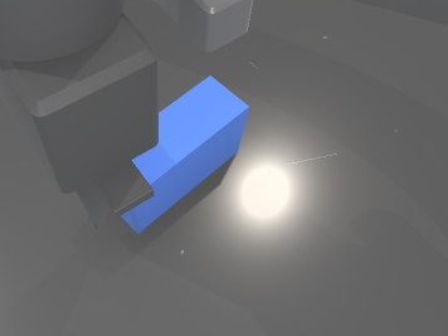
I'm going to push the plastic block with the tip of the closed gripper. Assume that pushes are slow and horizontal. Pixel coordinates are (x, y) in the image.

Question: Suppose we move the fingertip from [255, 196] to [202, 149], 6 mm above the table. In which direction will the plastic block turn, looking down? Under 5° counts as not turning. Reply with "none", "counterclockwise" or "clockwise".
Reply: counterclockwise
